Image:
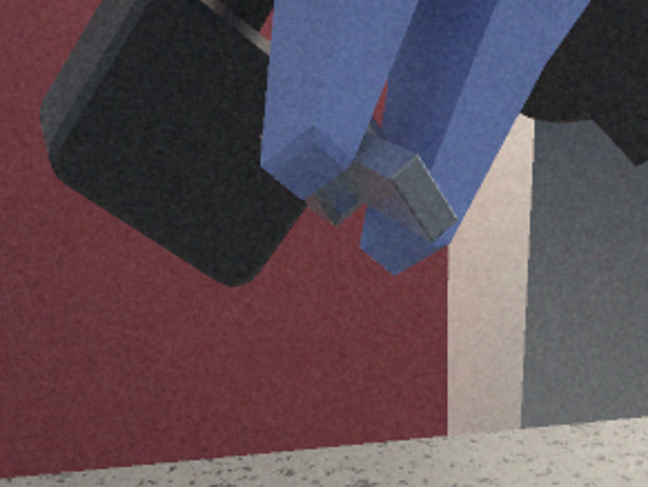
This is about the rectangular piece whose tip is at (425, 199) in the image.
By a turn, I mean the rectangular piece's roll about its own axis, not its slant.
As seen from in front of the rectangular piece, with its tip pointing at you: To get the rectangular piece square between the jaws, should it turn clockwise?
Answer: no
